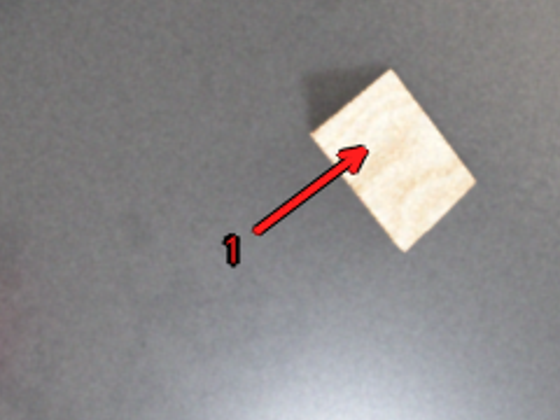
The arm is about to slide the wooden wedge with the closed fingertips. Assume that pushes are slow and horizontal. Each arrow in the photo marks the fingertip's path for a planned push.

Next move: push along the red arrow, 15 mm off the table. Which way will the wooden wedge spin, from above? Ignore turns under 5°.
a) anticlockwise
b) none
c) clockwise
c
